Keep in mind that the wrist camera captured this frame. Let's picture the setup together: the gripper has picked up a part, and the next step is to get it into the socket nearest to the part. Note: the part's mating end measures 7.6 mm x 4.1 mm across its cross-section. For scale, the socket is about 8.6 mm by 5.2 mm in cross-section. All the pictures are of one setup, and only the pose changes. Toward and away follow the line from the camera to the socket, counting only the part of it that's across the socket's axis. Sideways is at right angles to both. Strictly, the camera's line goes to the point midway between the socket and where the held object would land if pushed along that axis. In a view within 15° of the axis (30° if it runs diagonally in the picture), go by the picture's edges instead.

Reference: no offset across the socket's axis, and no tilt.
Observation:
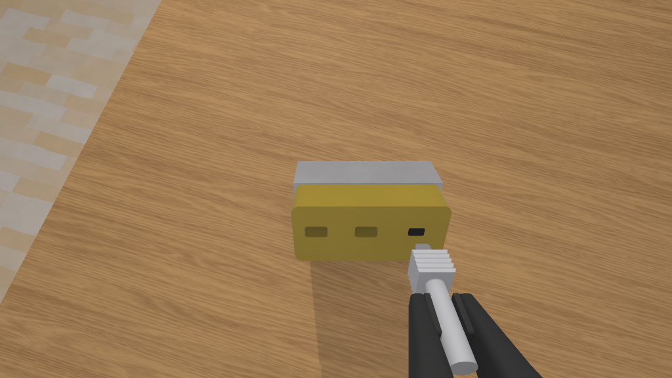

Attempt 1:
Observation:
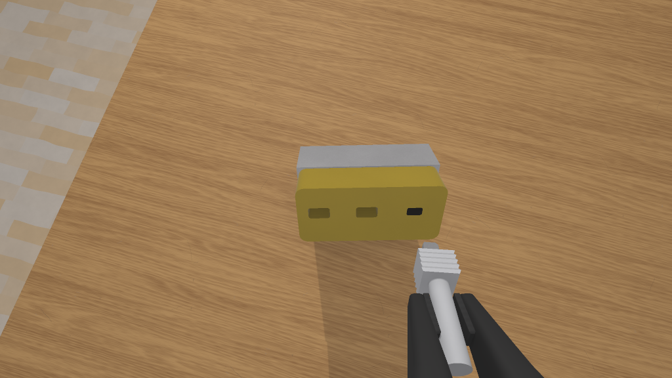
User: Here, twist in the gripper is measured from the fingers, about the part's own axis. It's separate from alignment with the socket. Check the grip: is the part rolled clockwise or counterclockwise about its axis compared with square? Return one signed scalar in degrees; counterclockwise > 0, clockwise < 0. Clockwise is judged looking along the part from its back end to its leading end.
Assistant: 0

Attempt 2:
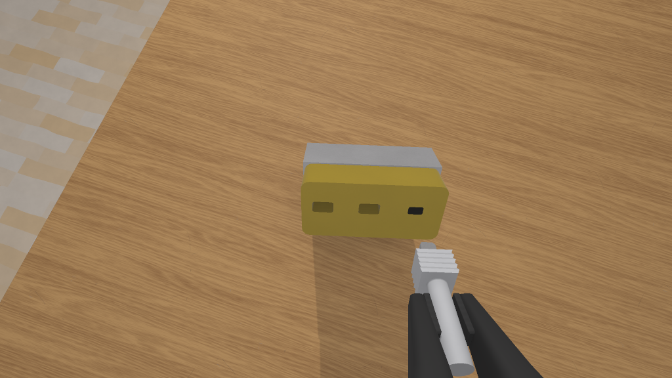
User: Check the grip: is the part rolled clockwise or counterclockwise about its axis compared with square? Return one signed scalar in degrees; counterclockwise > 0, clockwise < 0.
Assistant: 0

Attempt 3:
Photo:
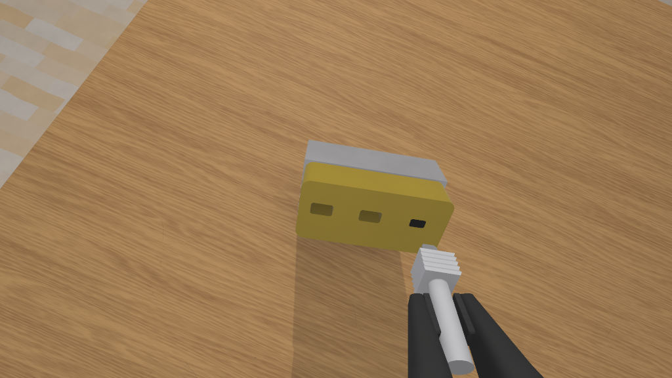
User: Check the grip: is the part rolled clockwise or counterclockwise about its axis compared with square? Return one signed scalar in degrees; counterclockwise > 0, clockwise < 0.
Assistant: -8

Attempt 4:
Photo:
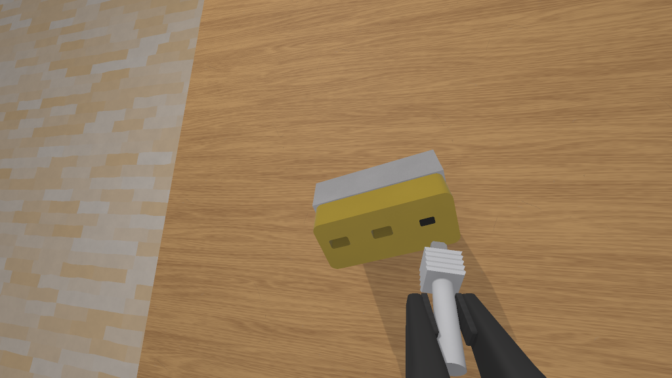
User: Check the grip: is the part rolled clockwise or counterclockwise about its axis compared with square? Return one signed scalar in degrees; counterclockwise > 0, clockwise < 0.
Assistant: 0

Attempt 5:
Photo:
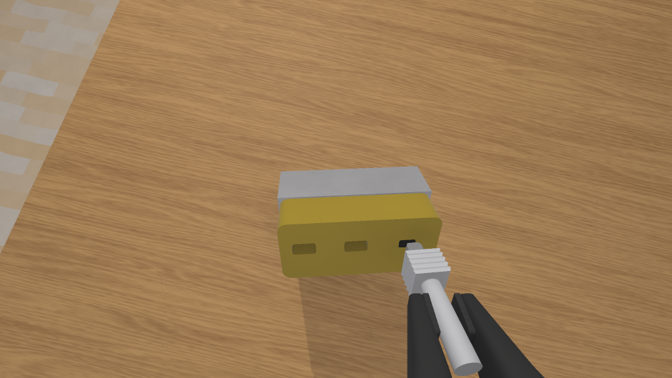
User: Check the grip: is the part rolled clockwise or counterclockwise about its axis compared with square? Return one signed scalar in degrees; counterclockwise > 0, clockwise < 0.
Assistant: 0
